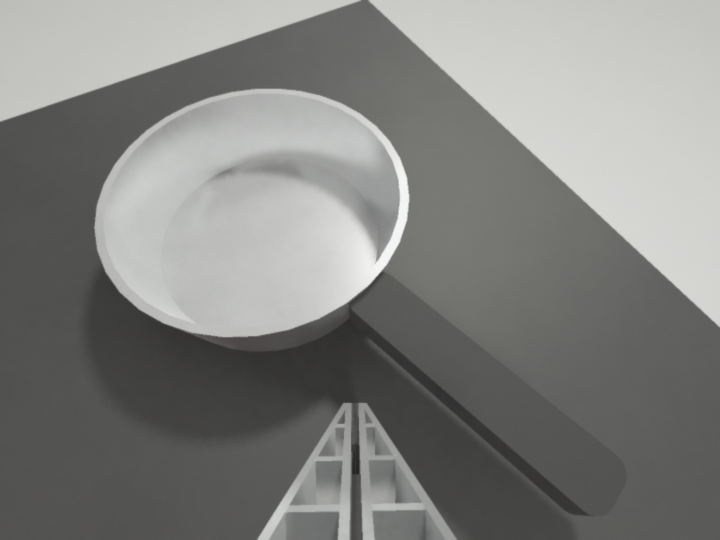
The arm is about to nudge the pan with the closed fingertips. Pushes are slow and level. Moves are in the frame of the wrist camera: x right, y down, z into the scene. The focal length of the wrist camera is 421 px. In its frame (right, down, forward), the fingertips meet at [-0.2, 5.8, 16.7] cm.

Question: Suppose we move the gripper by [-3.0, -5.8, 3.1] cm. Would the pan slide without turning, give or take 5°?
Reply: Yes.

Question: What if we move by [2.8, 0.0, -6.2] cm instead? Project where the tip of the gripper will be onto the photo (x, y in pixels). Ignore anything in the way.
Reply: [463, 502]

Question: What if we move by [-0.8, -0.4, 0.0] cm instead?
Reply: [335, 404]
